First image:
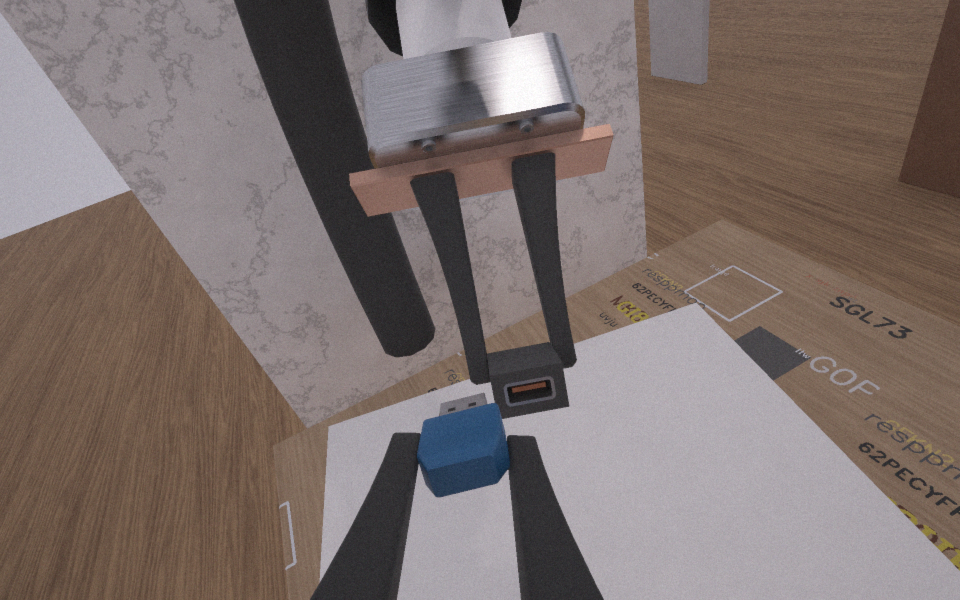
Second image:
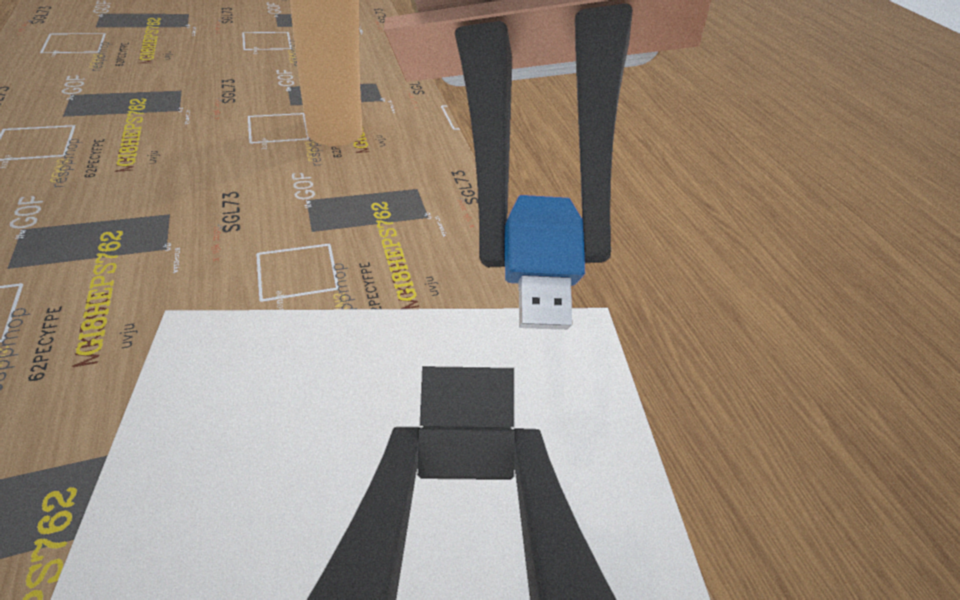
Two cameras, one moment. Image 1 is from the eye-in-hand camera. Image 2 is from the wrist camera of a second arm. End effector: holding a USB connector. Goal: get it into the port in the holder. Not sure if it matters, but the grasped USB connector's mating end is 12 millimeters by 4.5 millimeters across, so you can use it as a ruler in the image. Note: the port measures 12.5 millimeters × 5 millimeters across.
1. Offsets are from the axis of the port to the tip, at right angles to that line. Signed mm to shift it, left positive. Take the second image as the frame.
18 mm
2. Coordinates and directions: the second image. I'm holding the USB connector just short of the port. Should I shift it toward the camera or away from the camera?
I should shift it away from the camera.
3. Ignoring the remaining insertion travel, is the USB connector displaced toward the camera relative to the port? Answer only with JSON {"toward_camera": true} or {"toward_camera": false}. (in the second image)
{"toward_camera": true}
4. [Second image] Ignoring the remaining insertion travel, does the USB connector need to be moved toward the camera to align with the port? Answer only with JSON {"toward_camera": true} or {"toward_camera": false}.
{"toward_camera": false}
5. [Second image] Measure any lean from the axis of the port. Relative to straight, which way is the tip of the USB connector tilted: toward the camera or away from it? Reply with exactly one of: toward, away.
toward
